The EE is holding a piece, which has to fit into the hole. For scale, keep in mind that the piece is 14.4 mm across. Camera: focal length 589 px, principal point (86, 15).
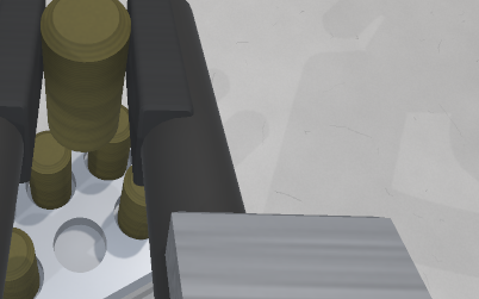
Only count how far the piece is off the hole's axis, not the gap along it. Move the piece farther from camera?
Yes
